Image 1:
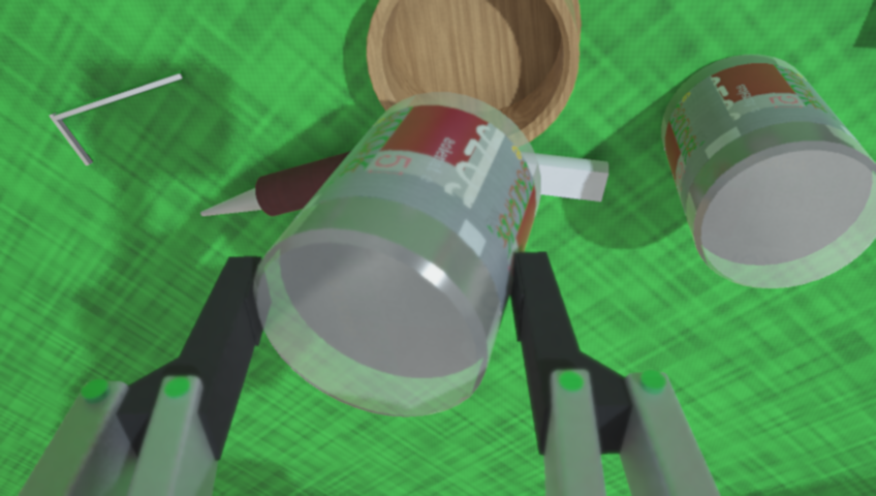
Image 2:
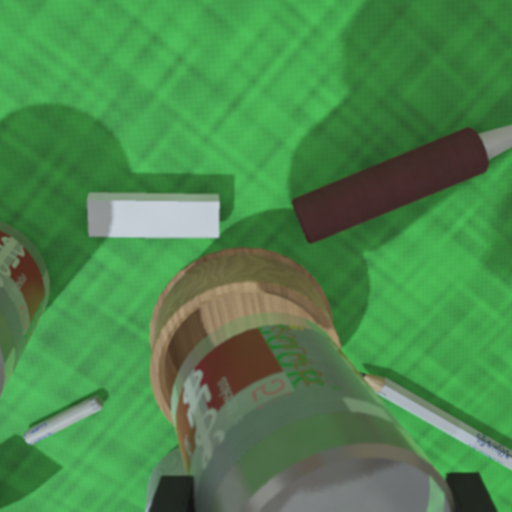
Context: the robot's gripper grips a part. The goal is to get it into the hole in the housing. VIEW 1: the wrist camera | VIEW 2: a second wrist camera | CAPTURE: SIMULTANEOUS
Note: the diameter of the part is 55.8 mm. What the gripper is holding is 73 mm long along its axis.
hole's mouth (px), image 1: (470, 63)
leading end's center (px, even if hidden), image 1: (452, 175)
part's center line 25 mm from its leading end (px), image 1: (427, 219)
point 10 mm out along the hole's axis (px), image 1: (468, 74)
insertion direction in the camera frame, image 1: [0.13, -0.60, 0.79]
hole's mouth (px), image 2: (248, 371)
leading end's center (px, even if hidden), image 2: (260, 392)
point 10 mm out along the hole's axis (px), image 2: (250, 384)
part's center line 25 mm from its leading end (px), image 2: (282, 437)
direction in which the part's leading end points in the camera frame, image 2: [-0.28, -0.31, 0.91]
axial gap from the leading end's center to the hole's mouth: 46 mm
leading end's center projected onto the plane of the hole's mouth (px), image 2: (249, 328)
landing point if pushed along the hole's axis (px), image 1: (465, 111)

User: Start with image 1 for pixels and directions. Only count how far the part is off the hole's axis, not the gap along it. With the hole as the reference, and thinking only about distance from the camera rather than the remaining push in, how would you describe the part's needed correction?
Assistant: Closer to the camera

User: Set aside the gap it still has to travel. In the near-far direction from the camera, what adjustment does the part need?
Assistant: Move it nearer the camera.

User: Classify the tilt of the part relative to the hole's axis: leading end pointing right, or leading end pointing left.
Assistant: right

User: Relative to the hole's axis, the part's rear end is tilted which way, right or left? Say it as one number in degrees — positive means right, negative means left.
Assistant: -9

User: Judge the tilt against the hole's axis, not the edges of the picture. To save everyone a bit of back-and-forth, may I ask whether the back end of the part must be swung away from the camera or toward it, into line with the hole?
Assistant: Toward

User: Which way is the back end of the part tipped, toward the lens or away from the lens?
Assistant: Away from the lens
